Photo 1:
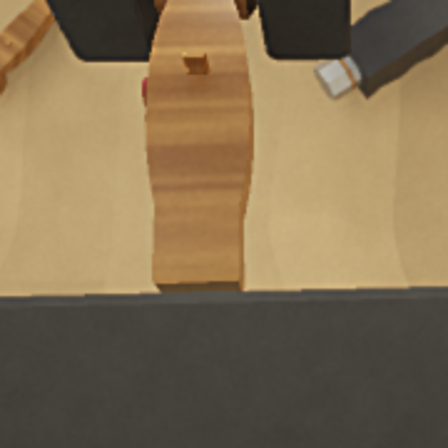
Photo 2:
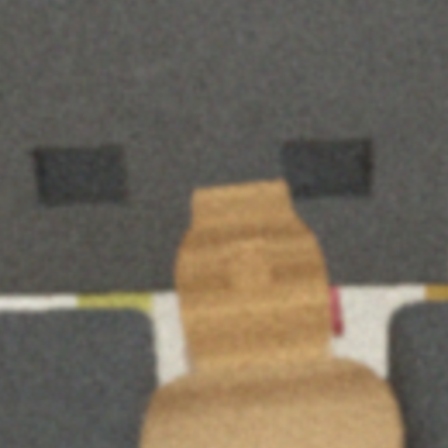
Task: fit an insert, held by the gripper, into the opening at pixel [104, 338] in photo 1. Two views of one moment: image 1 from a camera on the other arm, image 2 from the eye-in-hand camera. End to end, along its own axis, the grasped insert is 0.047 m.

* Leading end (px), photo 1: (200, 289)
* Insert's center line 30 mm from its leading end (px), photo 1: (202, 27)
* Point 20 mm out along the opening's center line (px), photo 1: (122, 143)
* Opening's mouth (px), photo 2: (326, 171)
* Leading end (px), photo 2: (242, 212)
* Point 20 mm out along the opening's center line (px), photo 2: (350, 252)
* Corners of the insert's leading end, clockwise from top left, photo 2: (196, 190), (281, 181), (286, 234), (202, 243)
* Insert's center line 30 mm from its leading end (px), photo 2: (262, 381)
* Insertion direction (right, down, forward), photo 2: [-0.02, -0.24, 0.97]
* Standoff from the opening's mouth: 5.0 mm
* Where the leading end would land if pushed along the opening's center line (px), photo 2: (241, 194)
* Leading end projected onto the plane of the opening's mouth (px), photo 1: (197, 340)

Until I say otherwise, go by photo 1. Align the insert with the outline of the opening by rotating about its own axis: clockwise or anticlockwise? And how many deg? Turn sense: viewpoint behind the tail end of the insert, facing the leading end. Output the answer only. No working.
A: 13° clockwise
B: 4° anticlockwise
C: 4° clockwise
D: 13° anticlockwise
C

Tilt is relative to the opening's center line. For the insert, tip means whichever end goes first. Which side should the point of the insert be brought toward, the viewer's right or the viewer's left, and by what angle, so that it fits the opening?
The viewer's left, 2°

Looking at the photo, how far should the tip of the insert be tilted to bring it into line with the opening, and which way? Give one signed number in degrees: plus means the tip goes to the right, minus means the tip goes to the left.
-2°

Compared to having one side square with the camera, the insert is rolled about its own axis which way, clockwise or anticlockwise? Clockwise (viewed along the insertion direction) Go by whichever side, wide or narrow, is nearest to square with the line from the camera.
Clockwise

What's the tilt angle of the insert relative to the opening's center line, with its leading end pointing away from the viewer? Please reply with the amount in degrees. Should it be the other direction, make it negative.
-1

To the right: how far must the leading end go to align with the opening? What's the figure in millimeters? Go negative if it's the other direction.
-8.5

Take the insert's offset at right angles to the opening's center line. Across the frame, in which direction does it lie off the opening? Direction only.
right

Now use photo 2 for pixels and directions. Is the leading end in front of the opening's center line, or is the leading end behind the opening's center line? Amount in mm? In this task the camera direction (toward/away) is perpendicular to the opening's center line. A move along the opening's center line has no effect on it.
Behind, 1.0 mm

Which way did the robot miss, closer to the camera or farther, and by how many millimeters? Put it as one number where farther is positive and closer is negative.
+1.0 mm
